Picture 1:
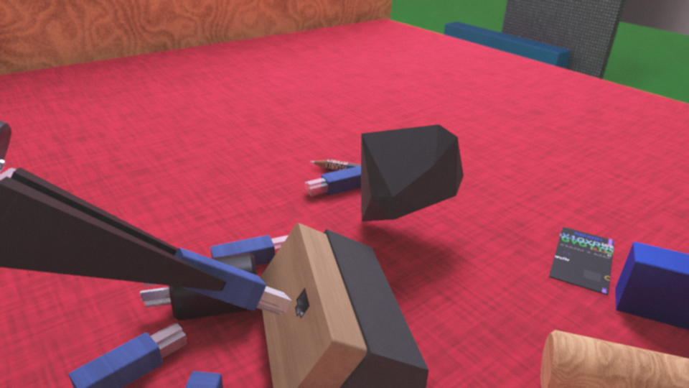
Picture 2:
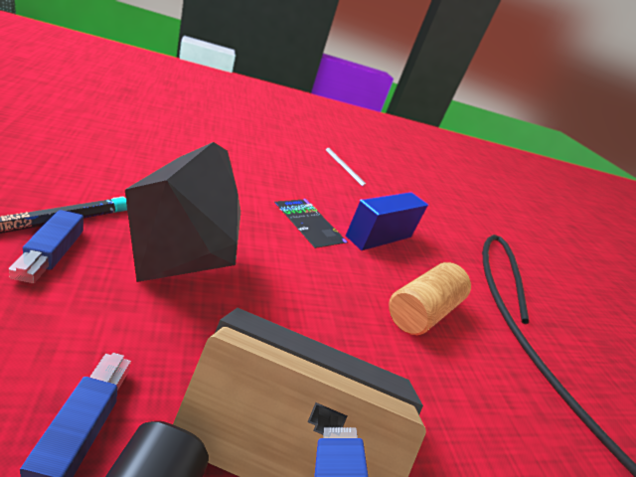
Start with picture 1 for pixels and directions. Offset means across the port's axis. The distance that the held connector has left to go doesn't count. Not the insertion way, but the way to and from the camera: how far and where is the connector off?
4 mm too close to the camera

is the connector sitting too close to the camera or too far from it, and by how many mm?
too close to the camera, 4 mm

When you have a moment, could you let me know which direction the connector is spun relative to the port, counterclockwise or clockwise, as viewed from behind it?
Counterclockwise

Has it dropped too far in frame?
Yes

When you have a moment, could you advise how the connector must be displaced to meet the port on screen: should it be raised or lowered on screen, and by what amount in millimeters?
Raised, 3 mm
